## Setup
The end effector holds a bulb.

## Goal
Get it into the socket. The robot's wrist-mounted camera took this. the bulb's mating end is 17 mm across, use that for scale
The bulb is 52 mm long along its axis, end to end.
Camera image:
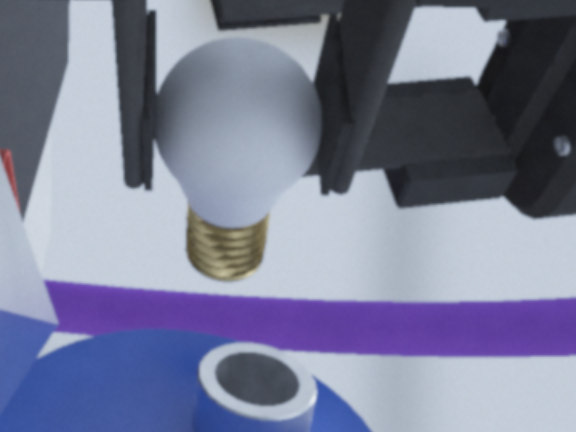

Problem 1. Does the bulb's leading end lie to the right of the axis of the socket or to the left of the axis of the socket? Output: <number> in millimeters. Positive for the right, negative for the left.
-10.5
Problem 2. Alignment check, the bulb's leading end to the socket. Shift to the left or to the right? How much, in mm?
Right, 10.5 mm
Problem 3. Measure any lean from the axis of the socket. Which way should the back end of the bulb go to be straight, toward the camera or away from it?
Away from the camera, by 20°.
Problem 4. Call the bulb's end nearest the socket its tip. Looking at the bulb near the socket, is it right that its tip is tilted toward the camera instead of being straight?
No
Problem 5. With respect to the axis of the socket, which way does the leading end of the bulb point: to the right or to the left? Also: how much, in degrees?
Right, 1 degree
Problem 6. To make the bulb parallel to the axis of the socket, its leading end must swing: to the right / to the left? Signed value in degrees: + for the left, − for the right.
1
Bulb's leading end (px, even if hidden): (224, 252)
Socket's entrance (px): (256, 377)
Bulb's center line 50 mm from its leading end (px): (242, 60)
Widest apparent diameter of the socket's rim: 86 px
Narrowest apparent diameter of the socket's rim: 52 px
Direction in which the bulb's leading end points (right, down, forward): [-0.01, 0.79, 0.61]
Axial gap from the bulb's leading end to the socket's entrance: 28.4 mm
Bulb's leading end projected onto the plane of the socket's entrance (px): (209, 367)
